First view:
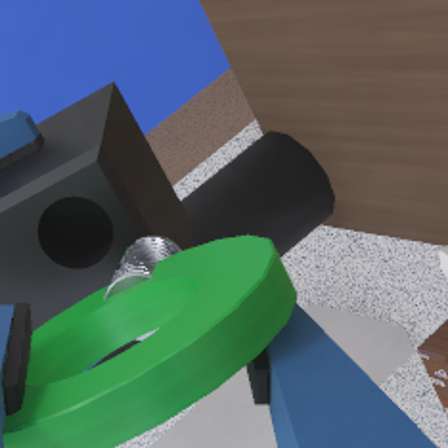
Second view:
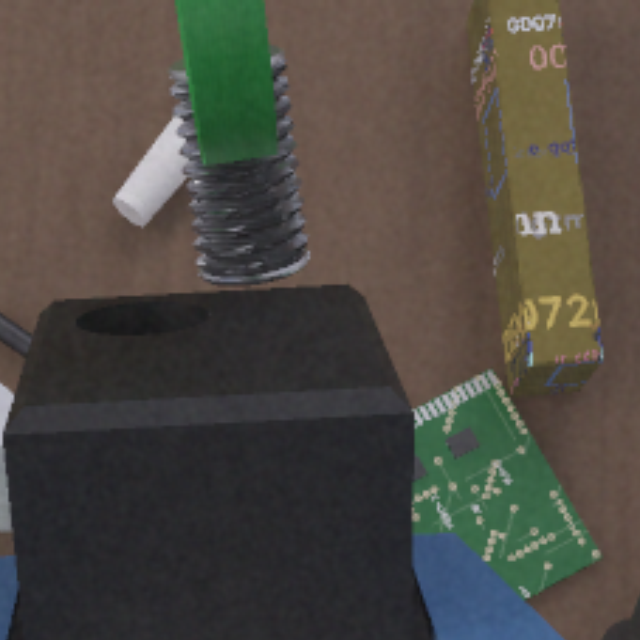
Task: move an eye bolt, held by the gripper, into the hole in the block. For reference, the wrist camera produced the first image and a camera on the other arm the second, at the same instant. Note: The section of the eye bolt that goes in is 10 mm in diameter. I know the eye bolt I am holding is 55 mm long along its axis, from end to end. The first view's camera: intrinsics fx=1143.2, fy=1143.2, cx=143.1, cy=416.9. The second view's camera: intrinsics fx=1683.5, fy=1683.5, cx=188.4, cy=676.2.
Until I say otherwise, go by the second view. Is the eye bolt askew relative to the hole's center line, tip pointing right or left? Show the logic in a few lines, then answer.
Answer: Tip at (254, 268)
20 mm back along its center line: (221, 26)
If it were straight, that would be at (245, 20)
The difference has a component of 25.0 px left
At about 12.41 px/mm, that's 25.0 / 12.41 = 2.0 mm
Its back end leans asin(2.0 / 20) = 6° that way, so its tip points right
Answer: right
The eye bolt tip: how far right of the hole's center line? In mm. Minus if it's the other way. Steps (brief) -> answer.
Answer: Tip at (254, 268), hole at (143, 317)
Gap along the axis ≈ 1.7 mm
Pushed straight in, it lands at (255, 288)
Its miss has a component of 113.3 px right
Scale that way ≈ 11.84 px/mm
Offset = 113.3 / 11.84 = 9.6 mm
Answer: 9.6
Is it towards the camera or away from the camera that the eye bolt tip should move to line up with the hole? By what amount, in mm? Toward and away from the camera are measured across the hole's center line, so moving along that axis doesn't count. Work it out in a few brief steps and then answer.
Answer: The second view: tip at (254, 268), hole at (143, 317)
The first view: tip at (155, 266), hole at (75, 233)
Let g be the gap along the axis, d the offset away from the second view's camera, and s the offset to the right in the second view
s ≈ 9.6 mm
In the second view it looks 3.5 mm out along the axis: 0.97 g + 0.24 d - 0.01 s = 3.5
In the first view it looks 12.5 mm across the axis (right is positive): 0.74 d + 0.68 s = 12.5
Solving: g = 1.7 mm, d = 8.1 mm
Answer: towards, 8.1 mm
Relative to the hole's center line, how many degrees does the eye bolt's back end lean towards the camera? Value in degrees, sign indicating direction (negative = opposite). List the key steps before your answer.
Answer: If it were straight, the eye bolt would be seen about 78° from end-on
It's seen about 73° from end-on
Its back end leans 78 - 73 = 5° towards the camera, so its tip points away from the camera
Answer: 5
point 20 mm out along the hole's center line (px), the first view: (63, 285)
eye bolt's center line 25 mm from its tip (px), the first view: (129, 328)
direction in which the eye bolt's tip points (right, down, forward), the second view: [0.15, 0.85, 0.50]
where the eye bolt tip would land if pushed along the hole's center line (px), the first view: (155, 262)
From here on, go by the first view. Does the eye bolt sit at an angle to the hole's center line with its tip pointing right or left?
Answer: right
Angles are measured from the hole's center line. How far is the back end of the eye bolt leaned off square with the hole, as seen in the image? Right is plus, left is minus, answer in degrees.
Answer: -7°
